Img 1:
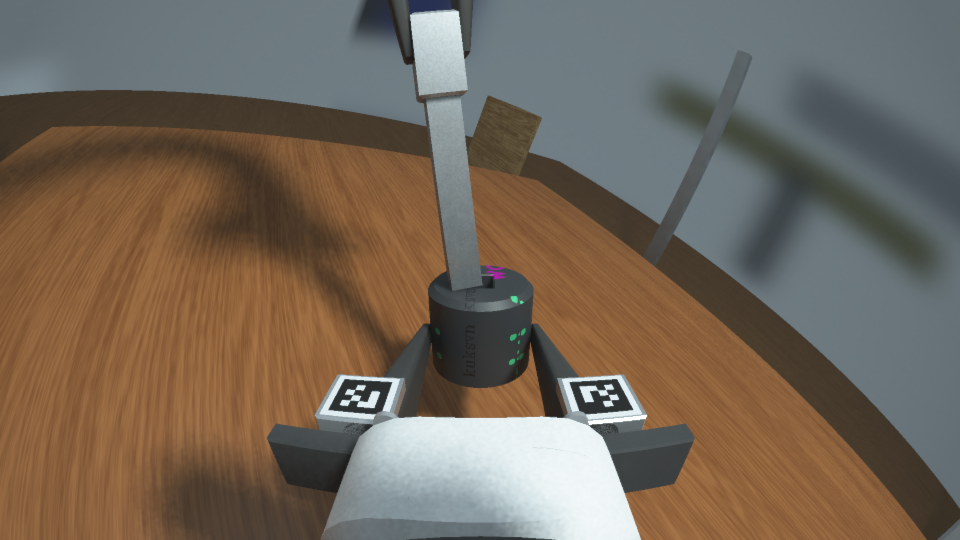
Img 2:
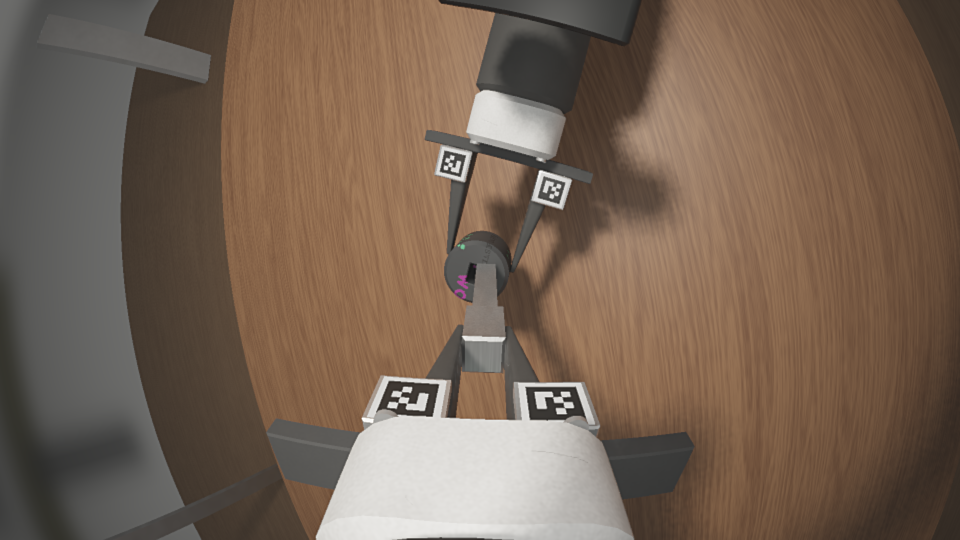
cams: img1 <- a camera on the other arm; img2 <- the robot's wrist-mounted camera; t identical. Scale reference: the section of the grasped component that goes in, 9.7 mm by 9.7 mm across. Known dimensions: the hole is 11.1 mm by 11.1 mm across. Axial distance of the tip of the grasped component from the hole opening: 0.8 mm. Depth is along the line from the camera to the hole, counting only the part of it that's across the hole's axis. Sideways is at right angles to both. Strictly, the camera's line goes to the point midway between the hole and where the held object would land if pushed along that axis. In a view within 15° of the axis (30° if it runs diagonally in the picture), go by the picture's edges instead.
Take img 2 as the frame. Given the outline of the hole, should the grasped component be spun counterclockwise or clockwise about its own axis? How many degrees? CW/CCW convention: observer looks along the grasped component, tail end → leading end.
Clockwise, 13°
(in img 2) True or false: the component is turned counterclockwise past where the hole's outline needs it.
True
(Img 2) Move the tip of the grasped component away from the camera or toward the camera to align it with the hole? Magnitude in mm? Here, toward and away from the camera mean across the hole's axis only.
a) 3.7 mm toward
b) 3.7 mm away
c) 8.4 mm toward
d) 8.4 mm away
b
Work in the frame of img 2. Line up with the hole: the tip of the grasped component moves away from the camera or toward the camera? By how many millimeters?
Away, 3.7 mm
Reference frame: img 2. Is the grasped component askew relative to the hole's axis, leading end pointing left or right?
Left
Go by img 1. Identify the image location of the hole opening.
[476, 280]
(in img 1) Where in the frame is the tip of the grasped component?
[464, 282]
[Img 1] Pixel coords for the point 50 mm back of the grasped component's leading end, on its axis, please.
[444, 126]
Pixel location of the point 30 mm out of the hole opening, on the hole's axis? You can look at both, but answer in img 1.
[476, 191]
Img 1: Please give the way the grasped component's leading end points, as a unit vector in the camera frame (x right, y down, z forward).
[0.11, 0.93, 0.35]
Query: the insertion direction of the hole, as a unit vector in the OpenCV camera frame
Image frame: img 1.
[0.00, 0.94, 0.35]
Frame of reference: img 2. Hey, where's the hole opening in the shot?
[477, 275]
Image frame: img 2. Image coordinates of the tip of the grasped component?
[485, 272]
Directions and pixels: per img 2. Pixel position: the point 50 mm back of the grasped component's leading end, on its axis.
[484, 312]
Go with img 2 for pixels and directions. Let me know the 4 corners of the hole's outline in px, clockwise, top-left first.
[470, 263], [490, 269], [484, 288], [465, 282]
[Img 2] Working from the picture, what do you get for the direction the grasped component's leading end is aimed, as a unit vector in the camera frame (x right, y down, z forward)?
[0.02, -0.30, 0.95]
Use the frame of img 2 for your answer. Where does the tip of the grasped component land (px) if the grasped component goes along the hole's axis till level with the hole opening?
[486, 272]
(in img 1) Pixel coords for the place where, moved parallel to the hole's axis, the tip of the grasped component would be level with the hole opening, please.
[464, 284]
